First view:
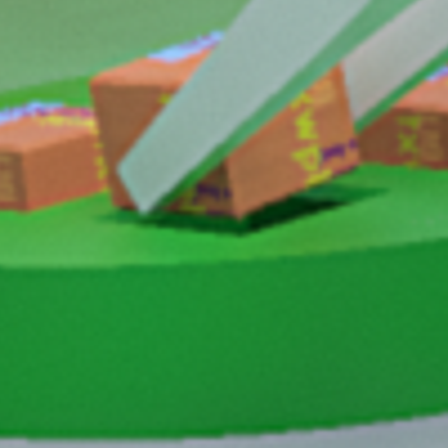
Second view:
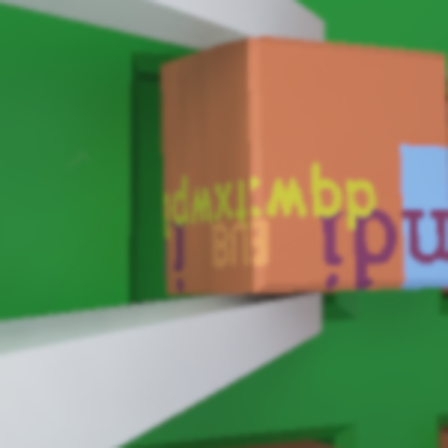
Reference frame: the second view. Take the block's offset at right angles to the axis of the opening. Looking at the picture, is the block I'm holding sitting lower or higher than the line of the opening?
higher

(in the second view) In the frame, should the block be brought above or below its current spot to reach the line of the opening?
Below

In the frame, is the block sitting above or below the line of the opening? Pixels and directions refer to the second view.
Above

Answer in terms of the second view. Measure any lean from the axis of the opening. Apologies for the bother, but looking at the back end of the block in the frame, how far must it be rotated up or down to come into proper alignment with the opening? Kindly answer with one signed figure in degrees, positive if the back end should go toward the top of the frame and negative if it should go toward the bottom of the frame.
-4°

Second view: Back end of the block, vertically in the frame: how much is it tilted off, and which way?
4°, up

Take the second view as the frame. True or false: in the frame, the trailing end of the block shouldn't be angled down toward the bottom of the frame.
False

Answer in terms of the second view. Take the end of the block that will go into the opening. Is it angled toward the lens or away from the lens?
Toward the lens

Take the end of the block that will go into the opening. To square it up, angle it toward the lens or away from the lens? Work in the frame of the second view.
Away from the lens

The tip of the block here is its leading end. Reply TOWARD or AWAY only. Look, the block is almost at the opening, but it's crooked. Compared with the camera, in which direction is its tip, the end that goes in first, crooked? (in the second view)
TOWARD
